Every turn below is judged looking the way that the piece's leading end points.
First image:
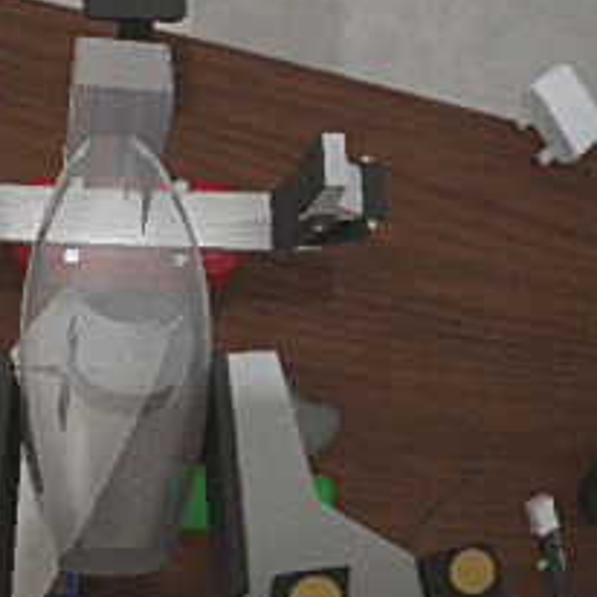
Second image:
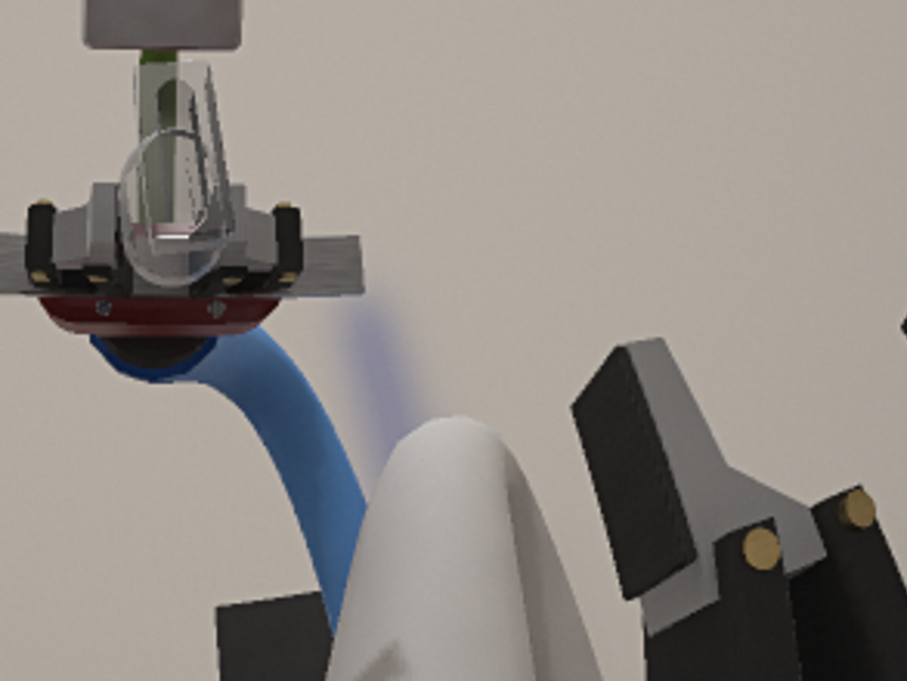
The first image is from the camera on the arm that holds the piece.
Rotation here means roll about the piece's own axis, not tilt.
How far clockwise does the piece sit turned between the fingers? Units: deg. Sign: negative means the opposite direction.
6
